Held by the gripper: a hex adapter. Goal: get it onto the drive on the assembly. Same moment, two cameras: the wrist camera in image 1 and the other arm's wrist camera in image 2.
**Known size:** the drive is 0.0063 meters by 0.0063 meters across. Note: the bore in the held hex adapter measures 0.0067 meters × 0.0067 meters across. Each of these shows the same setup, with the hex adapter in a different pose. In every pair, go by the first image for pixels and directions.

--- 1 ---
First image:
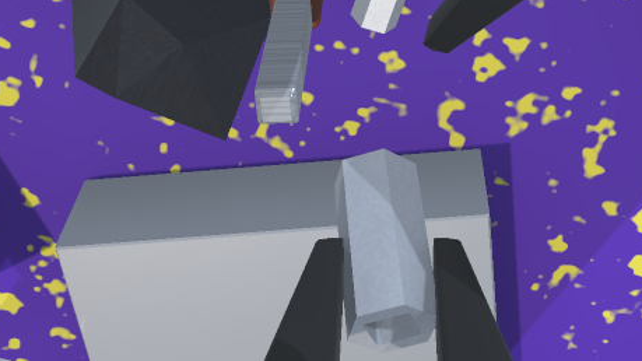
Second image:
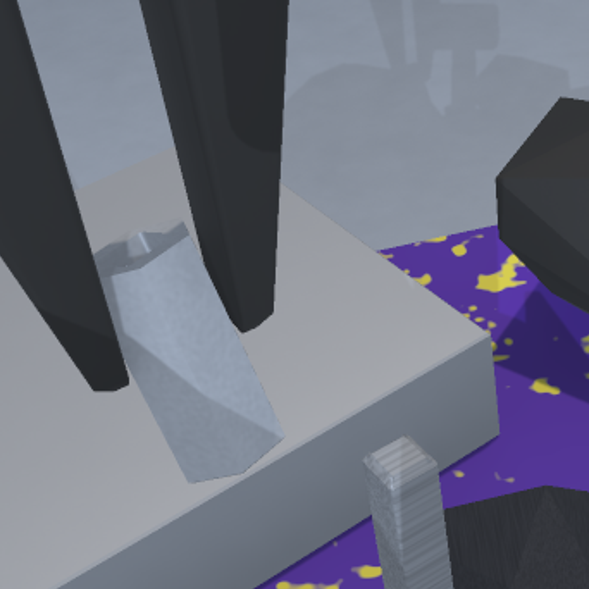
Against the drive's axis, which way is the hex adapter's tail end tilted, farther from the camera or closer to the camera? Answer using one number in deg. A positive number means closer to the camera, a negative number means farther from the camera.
-17

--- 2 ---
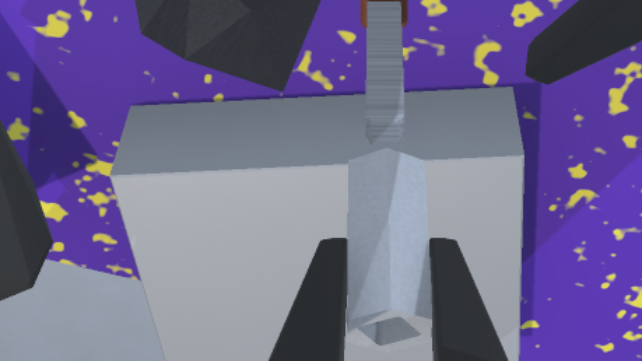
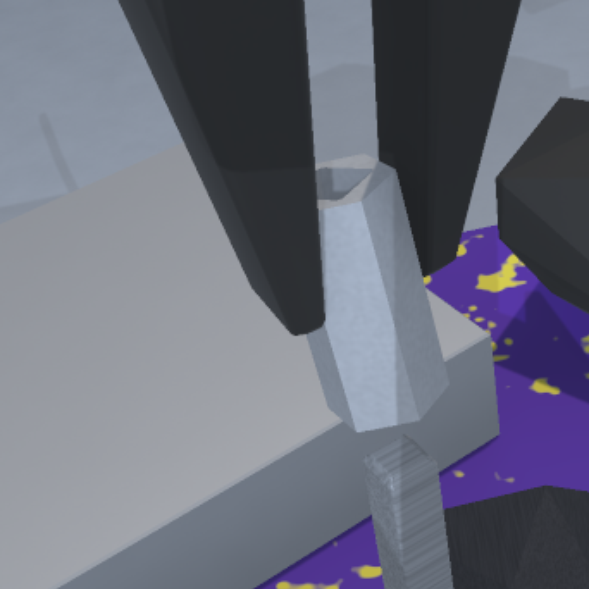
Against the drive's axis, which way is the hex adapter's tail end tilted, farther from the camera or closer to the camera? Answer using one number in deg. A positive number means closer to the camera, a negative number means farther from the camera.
-11

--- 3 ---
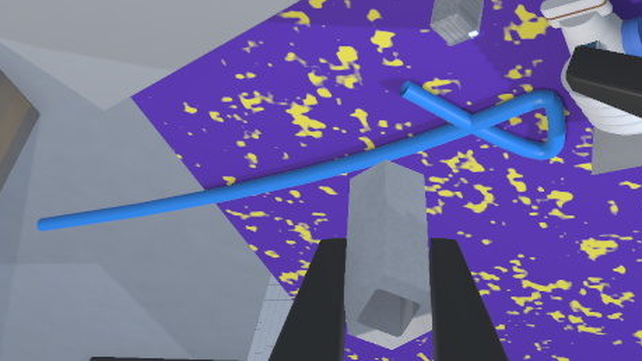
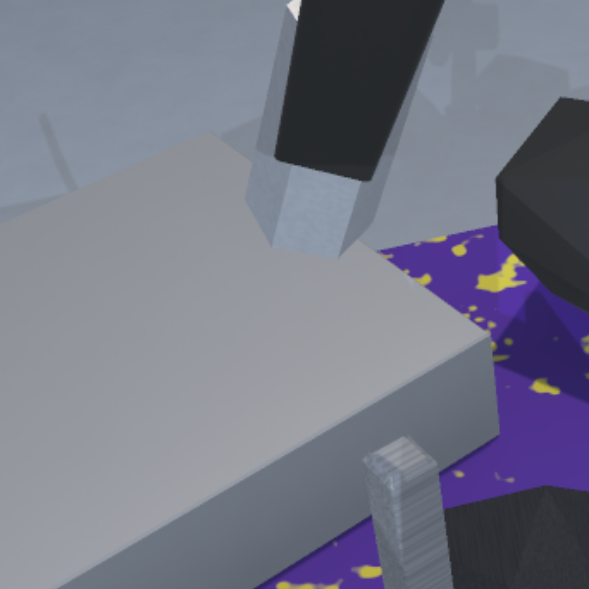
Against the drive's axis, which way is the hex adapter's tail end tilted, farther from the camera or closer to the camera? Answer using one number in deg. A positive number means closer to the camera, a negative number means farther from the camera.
22

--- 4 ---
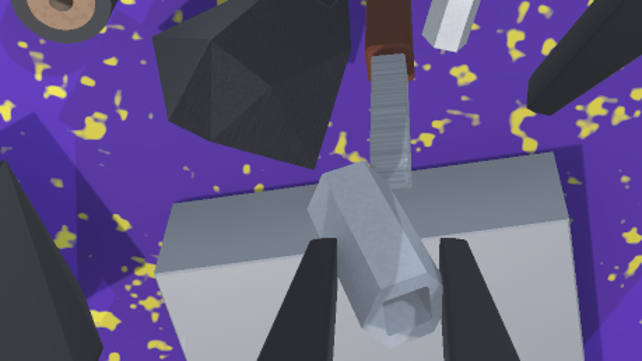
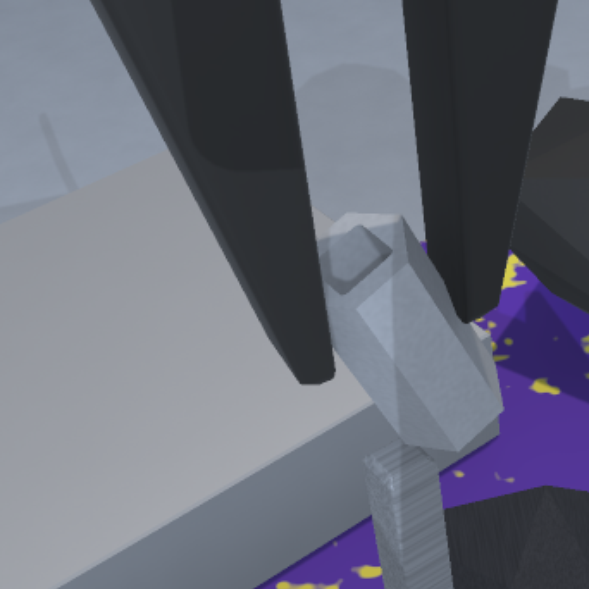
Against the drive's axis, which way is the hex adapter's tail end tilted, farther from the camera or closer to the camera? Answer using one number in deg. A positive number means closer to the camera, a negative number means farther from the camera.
1
